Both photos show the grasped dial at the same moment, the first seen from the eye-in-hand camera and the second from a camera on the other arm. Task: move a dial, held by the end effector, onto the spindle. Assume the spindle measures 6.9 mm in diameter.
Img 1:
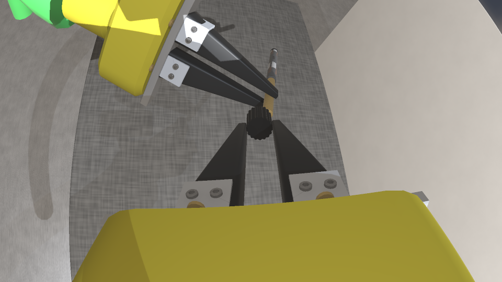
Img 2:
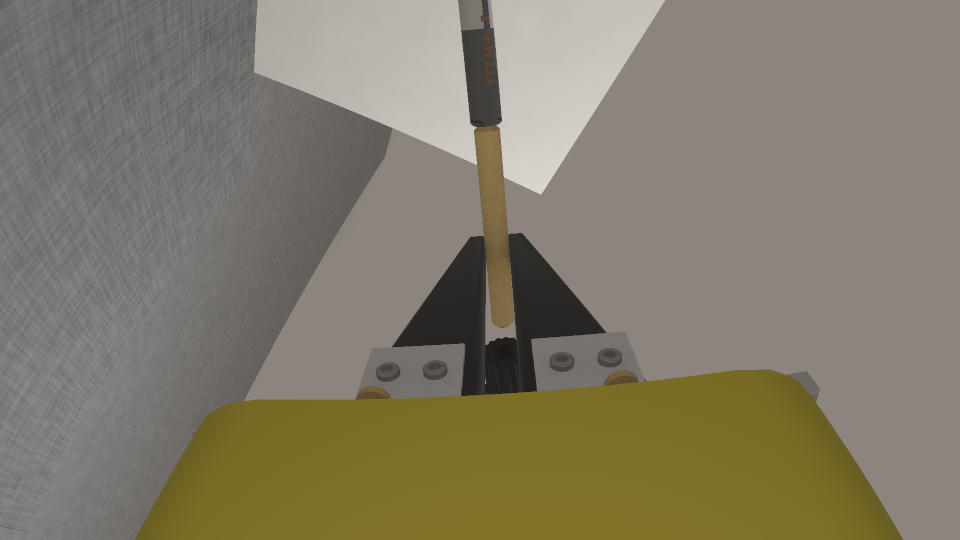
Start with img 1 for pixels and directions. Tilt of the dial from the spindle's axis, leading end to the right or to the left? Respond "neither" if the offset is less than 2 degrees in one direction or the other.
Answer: left
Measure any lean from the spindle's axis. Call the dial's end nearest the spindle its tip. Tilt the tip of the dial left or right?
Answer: Right
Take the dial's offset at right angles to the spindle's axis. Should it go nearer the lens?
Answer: No
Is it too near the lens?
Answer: Yes
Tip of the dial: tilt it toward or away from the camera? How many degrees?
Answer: Toward, 2°
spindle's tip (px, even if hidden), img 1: [267, 115]
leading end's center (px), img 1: [258, 116]
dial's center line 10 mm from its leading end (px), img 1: [259, 124]
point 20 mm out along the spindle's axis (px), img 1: [265, 132]
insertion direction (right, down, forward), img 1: [0.11, -0.54, 0.83]
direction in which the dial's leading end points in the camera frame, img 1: [0.01, -0.52, 0.85]
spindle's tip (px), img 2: [503, 324]
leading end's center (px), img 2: [503, 351]
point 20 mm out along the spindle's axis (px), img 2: [507, 374]
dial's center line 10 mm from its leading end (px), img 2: [507, 375]
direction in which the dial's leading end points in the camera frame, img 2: [-0.17, -0.85, -0.50]
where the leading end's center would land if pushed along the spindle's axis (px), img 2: [501, 333]
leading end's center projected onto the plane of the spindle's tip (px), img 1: [259, 111]
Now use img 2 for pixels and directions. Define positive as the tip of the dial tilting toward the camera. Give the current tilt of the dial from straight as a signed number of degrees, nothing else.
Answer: 4
